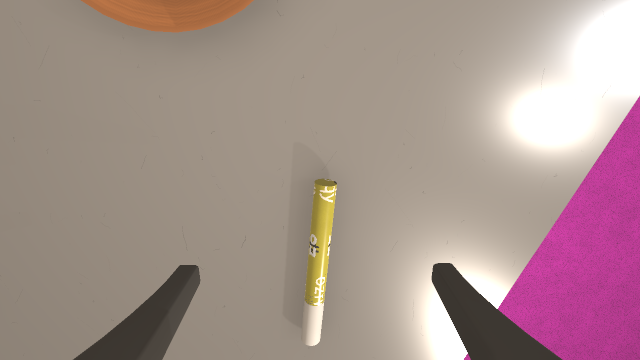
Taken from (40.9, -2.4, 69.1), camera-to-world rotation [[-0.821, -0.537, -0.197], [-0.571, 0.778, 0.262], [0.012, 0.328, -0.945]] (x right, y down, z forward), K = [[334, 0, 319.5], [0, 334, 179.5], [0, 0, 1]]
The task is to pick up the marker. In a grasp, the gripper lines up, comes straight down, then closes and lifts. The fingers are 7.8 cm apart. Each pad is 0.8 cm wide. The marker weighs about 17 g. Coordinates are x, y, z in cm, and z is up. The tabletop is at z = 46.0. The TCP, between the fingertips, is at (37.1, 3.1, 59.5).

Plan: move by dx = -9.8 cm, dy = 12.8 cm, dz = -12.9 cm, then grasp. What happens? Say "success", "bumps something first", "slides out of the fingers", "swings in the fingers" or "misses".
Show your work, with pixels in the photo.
Open fingertips: (279, 344) and (370, 344)
Their height above the table: 0.7 cm
Way in: clear.
Between the pads: nothing. They close 0.4 cm to the side of it.
Answer: misses

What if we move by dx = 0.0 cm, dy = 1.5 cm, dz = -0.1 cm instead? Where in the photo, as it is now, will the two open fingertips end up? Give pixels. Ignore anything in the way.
(180, 301) and (403, 300)

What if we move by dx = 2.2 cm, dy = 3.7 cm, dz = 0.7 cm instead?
(80, 334) and (316, 332)
